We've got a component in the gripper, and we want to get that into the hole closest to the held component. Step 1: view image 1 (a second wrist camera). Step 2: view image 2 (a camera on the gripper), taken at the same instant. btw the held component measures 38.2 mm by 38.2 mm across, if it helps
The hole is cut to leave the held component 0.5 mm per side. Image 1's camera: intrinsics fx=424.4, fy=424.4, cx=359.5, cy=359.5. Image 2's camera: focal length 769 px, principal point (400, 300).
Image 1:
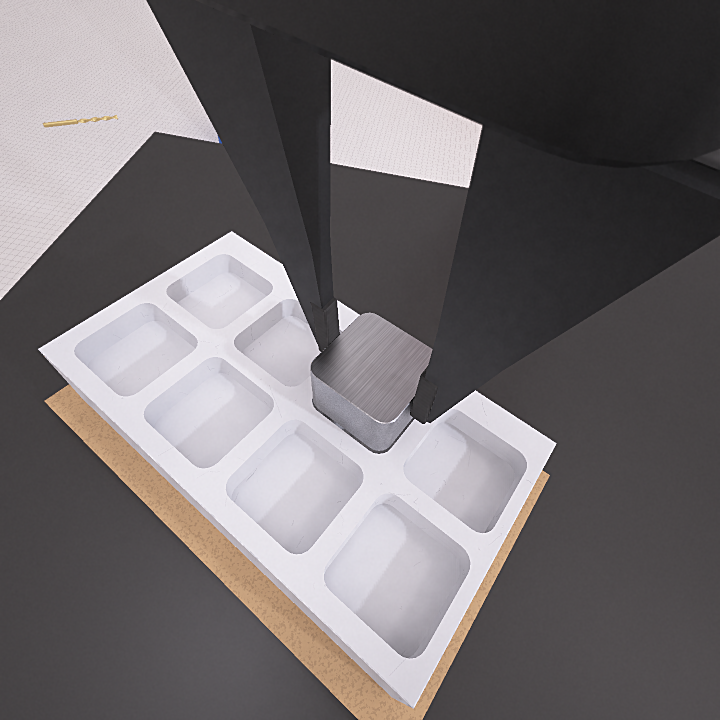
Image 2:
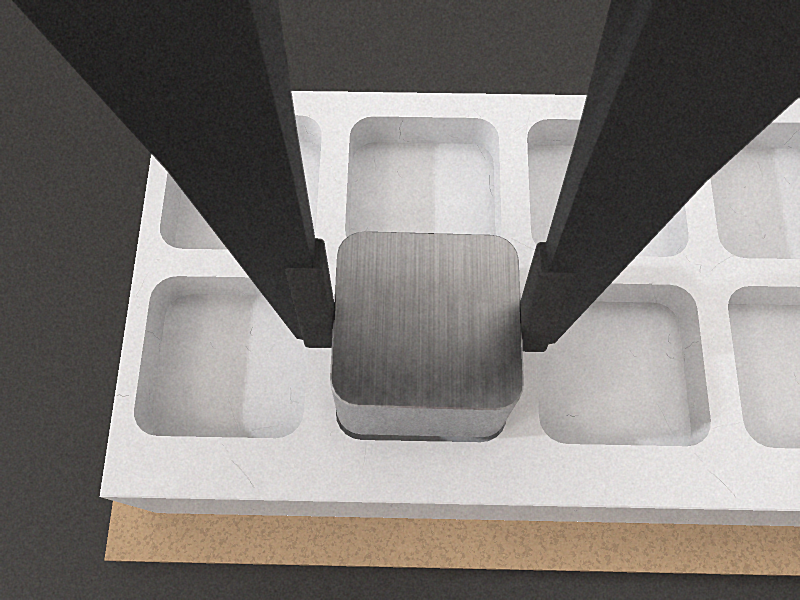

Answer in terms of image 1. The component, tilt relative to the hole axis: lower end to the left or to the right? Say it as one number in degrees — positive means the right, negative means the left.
2.2

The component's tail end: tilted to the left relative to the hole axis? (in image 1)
Yes

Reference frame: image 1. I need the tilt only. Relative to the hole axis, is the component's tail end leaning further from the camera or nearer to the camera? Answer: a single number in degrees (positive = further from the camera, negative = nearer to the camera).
-1.5

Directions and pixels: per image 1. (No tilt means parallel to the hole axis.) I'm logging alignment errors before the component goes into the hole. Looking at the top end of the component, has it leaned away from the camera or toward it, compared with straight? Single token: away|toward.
toward

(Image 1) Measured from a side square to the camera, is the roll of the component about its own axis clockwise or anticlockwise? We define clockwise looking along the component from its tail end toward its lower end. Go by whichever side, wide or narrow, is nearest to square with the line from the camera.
Clockwise
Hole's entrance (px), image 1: (371, 397)
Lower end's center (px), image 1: (372, 395)
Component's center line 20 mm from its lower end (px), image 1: (375, 369)
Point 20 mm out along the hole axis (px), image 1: (377, 371)
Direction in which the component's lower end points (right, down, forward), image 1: [-0.04, 0.56, 0.83]
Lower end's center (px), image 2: (422, 354)
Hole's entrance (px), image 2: (421, 357)
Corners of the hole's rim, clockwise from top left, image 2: (342, 278), (503, 281), (507, 442), (334, 439)
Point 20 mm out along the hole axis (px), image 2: (423, 331)
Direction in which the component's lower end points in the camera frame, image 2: [-0.02, 0.38, 0.92]
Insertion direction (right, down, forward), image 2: [0.00, 0.35, 0.94]
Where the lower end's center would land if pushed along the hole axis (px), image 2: (421, 357)
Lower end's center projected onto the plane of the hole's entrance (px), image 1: (371, 398)

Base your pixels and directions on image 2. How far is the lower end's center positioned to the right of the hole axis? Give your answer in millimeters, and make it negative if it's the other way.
0.0
